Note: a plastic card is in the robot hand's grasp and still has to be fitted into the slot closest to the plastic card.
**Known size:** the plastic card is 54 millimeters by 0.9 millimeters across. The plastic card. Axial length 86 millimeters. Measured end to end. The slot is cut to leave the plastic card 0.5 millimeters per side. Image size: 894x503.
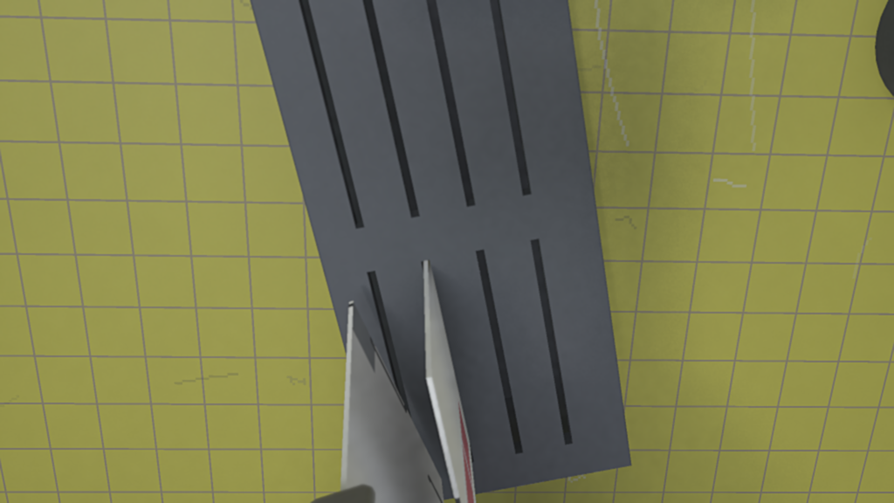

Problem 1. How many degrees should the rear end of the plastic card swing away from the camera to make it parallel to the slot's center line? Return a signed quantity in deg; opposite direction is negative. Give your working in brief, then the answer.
If it were straight, the plastic card would be seen about 31° from end-on
It's seen about 37° from end-on
Its rear end leans 37 - 31 = 6° further from the camera, so its tip points nearer to the camera
So: -6
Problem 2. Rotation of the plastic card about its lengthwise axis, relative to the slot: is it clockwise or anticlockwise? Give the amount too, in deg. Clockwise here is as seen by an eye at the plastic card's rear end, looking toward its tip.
9 degrees anticlockwise
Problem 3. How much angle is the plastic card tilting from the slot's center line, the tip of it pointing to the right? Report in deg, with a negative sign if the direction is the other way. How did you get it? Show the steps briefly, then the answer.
Tip at [398, 396]
30 mm back along its center line: [402, 489]
If it were straight, that would be at [395, 477]
The difference has a component of 8.3 px to the right
At about 5.17 px/mm, that's 8.3 / 5.17 = 1.6 mm
Its rear end leans asin(1.6 / 30) = 3° that way, so its tip points to the left
So: -3
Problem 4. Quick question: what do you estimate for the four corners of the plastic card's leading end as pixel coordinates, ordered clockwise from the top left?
[351, 307], [355, 305], [439, 474], [435, 475]
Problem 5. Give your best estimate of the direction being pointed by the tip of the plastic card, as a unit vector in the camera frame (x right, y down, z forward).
[-0.08, -0.45, 0.89]
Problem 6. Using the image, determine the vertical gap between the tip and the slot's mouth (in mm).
8.7
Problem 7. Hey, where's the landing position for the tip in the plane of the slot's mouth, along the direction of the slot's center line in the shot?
[398, 376]
